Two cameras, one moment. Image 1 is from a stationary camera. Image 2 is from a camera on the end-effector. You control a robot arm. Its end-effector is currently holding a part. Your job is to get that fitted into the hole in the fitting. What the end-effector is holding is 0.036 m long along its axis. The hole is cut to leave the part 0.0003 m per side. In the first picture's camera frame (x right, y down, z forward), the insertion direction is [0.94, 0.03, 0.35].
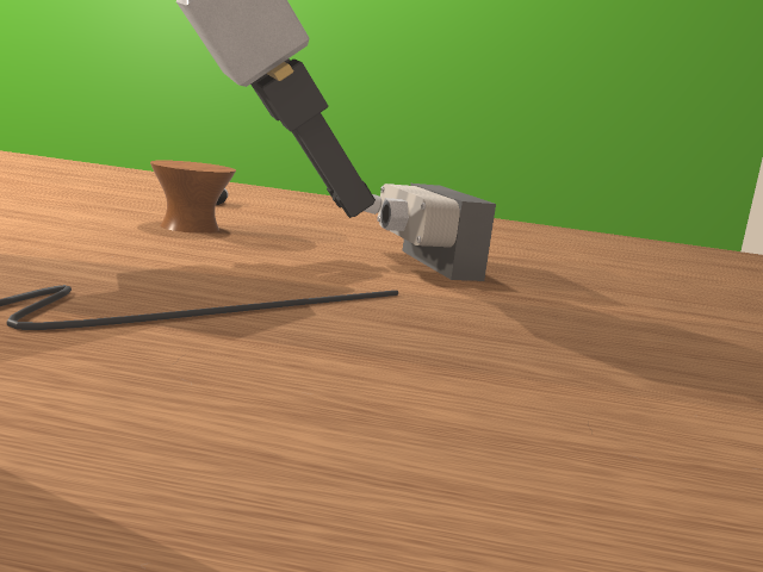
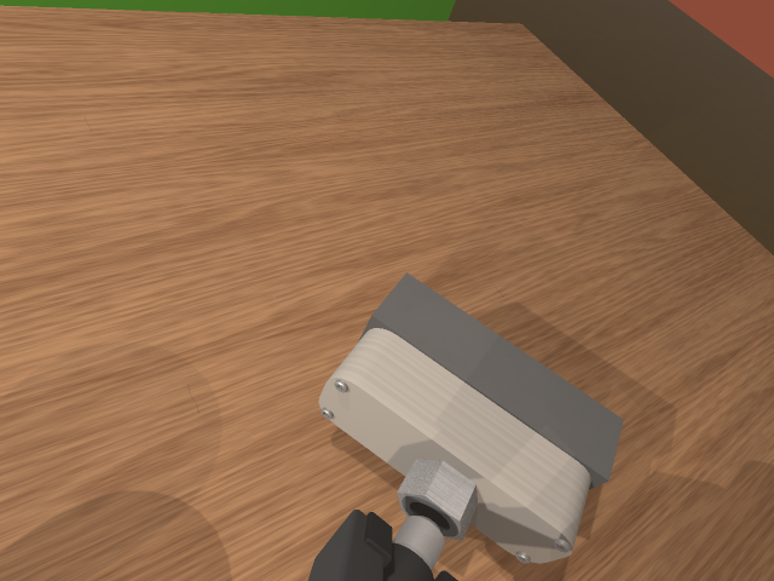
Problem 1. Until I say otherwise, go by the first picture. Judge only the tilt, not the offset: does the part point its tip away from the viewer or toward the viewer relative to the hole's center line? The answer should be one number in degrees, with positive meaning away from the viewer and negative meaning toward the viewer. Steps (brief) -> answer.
If it were straight, the part would be seen about 70° from end-on
It's seen about 73° from end-on
Its back end leans 73 - 70 = 3° away from the viewer, so its tip points toward the viewer
Answer: -3

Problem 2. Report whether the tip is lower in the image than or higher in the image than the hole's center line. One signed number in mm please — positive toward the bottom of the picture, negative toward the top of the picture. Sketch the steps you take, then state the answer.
Tip at (379, 206), hole at (385, 214)
Gap along the axis ≈ 5.7 mm
Pushed straight in, it lands at (386, 206)
Its miss has a component of 7.5 px toward the top of the picture
Scale that way ≈ 1.32 px/mm
Offset = 7.5 / 1.32 = 5.7 mm
Answer: -5.7

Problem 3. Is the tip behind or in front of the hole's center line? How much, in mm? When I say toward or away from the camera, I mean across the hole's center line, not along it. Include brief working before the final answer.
The first picture: tip at (379, 206), hole at (385, 214)
The second picture: tip at (427, 527), hole at (429, 516)
Let g be the gap along the axis, d the offset away from the first picture's camera, and s the offset downward in the first picture
s ≈ -5.7 mm
In the first picture it looks 5.1 mm out along the axis: 0.94 g + 0.35 d = 5.1
In the second picture it looks 0.9 mm across the axis (right is positive): -1.0 d - 0.08 s = 0.9
Solving: g = 5.6 mm, d = -0.4 mm
Answer: 0.4 mm in front

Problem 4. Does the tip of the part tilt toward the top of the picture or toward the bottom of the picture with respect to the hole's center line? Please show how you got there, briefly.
Tip at (379, 206)
30 mm back along its center line: (342, 195)
If it were straight, that would be at (341, 203)
The difference has a component of 8.0 px toward the top of the picture
At about 1.35 px/mm, that's 8.0 / 1.35 = 5.9 mm
Its back end leans asin(5.9 / 30) = 11° that way, so its tip points toward the bottom of the picture
Answer: Down

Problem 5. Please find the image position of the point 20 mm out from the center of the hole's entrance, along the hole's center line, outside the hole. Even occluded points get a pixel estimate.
(361, 212)

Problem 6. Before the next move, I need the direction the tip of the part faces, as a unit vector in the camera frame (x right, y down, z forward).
[0.92, 0.23, 0.32]

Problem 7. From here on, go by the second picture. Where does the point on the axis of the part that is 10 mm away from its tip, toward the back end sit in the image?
(412, 554)

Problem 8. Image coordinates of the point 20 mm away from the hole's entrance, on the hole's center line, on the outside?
(400, 574)

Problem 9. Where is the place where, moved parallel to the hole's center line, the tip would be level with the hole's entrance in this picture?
(434, 511)

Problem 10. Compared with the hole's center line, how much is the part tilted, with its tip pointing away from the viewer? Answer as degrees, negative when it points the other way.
+12

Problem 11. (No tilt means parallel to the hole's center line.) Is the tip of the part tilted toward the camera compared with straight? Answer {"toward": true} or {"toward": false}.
{"toward": false}
